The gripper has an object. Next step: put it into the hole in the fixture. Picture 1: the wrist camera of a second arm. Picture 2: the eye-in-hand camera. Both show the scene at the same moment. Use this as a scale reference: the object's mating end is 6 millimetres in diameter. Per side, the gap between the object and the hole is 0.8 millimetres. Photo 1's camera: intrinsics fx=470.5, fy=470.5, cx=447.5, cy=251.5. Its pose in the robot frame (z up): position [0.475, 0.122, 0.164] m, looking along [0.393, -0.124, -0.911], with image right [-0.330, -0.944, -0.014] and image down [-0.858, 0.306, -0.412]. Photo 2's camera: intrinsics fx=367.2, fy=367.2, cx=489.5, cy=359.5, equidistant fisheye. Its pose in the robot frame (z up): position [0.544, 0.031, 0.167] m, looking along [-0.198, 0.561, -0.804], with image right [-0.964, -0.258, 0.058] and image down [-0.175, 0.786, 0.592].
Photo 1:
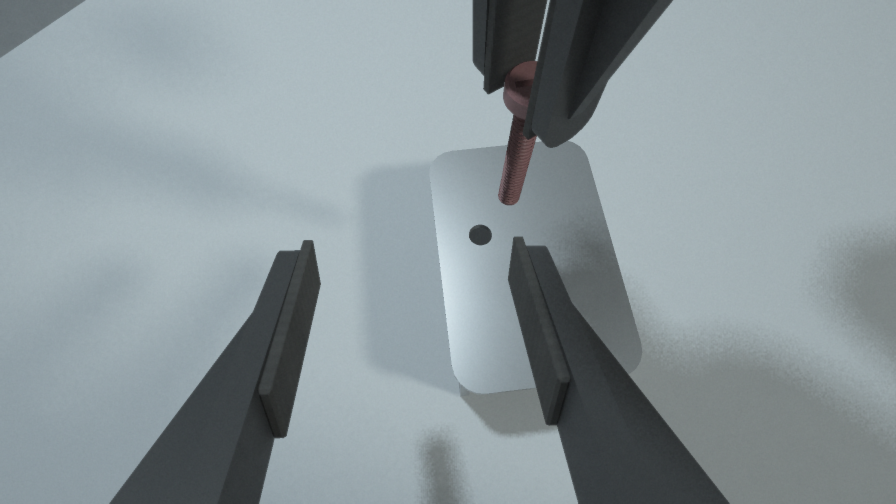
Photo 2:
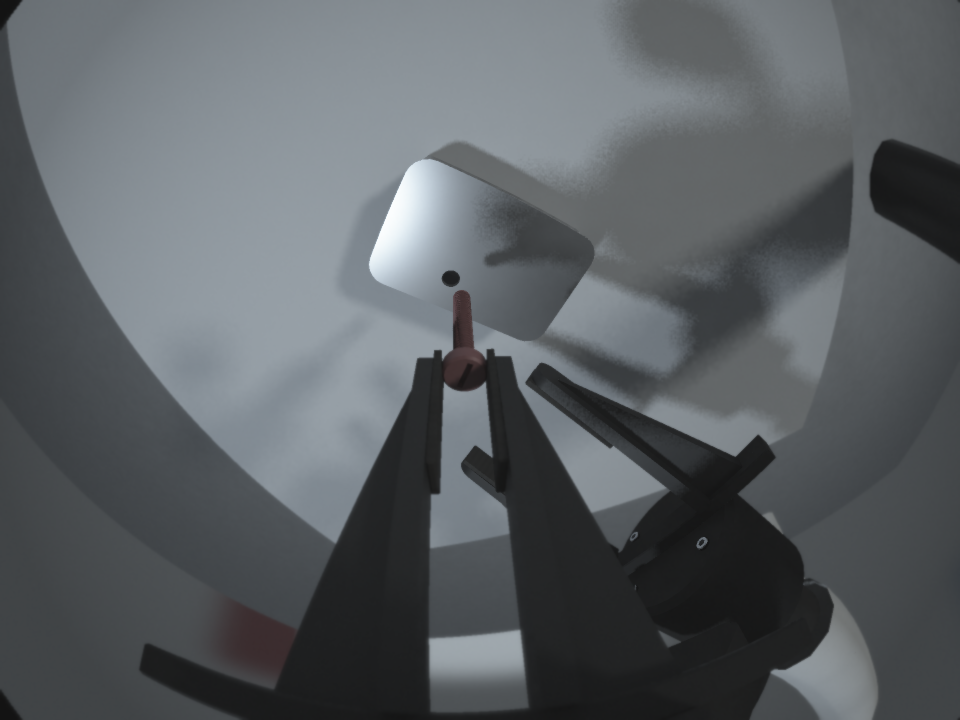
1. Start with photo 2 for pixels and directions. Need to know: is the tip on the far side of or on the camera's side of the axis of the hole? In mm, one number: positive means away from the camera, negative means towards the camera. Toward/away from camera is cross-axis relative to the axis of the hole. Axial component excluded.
-4.8
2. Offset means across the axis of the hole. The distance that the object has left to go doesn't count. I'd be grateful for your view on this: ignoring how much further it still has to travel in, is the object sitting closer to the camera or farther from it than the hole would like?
closer
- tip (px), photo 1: (508, 196)
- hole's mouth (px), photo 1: (480, 234)
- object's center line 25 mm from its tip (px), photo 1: (521, 140)
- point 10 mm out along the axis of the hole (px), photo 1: (482, 220)
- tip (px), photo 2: (461, 297)
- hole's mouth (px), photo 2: (450, 278)
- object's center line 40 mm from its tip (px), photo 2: (464, 368)
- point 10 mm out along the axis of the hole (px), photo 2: (449, 288)
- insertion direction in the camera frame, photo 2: [-0.06, -0.59, 0.80]
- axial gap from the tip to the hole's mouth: 26.3 mm
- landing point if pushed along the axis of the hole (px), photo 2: (462, 268)
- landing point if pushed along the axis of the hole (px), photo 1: (500, 239)
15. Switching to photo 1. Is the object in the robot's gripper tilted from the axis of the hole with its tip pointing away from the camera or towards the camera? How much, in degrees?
away, 1 degree
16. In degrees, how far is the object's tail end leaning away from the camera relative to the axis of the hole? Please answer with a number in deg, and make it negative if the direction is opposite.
-1
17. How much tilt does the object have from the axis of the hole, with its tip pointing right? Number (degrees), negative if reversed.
-1
